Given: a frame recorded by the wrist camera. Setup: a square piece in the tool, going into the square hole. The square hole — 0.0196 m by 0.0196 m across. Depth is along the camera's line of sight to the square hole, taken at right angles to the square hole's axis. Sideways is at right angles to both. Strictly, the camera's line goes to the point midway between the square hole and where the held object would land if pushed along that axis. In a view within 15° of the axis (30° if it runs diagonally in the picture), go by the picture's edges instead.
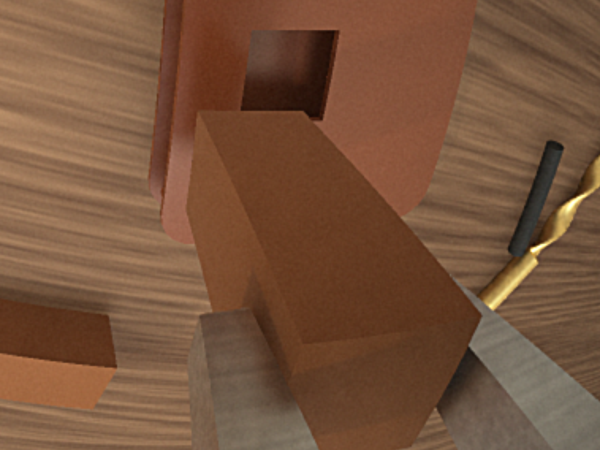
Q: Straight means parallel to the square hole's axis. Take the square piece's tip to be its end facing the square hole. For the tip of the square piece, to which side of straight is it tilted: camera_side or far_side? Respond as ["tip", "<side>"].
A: ["tip", "far_side"]
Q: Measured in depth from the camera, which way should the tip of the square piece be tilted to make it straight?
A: Toward the camera
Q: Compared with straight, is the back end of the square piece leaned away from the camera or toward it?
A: Toward the camera
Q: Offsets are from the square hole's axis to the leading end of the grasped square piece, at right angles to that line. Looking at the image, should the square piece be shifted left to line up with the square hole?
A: No
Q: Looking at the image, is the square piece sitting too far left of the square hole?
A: Yes
